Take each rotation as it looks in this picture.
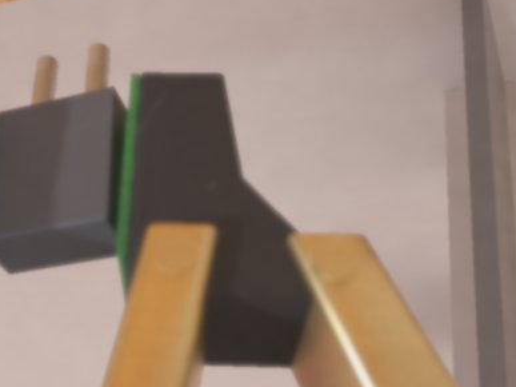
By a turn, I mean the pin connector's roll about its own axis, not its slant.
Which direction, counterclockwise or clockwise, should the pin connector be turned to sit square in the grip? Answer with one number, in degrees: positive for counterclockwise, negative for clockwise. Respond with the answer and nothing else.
-17
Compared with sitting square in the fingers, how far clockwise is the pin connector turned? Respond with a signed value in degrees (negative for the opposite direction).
-17
